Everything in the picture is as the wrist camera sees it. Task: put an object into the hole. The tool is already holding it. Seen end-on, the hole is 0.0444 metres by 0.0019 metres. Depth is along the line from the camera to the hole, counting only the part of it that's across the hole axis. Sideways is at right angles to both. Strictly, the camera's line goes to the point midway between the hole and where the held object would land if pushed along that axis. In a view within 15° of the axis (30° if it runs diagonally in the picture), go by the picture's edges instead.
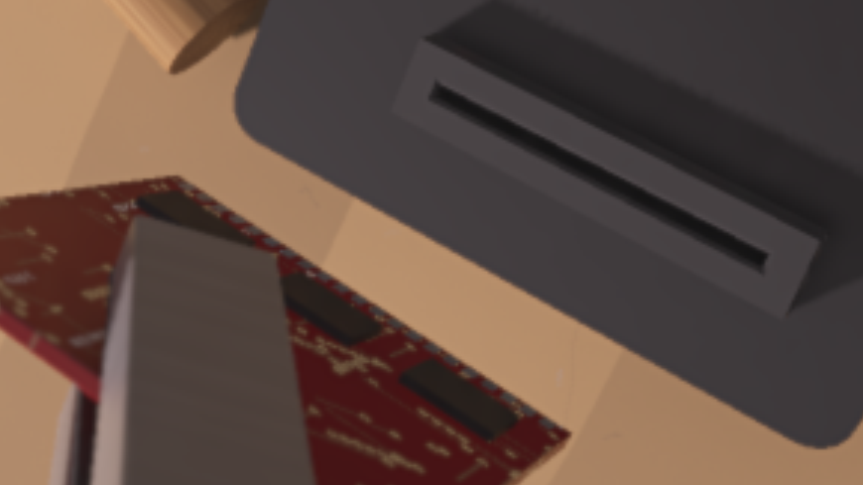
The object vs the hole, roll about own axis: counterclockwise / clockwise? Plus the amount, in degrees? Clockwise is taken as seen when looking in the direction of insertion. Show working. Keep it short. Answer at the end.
Across its tip, its midline runs from (177, 183) to (565, 438)
Matched to the hole, that would run from (171, 196) to (573, 424)
So it's rolled about 4° clockwise
So: 4° clockwise
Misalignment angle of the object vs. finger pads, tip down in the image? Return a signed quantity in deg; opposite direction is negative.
21
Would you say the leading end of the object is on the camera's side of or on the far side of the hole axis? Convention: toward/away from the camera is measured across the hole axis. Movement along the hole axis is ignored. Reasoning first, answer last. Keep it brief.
Tip at (362, 304), hole at (593, 173)
Gap along the axis ≈ 78.5 mm
Pushed straight in, it lands at (601, 158)
Its miss has a component of 14.9 px towards the camera
Scale that way ≈ 7.53 px/mm
Offset = 14.9 / 7.53 = 2.0 mm
So: Camera's side
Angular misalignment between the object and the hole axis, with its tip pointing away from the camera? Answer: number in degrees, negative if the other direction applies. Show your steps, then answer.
If it were straight, the object would be seen about 27° from end-on
It's seen about 17° from end-on
Its tail end leans 27 - 17 = 10° towards the camera, so its tip points away from the camera
So: 10
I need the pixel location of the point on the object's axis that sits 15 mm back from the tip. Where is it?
(317, 320)
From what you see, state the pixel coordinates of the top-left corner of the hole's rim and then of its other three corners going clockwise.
(438, 84), (767, 254), (761, 268), (433, 97)
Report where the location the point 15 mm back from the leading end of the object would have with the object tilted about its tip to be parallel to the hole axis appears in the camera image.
(299, 343)
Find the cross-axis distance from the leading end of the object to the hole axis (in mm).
2.2
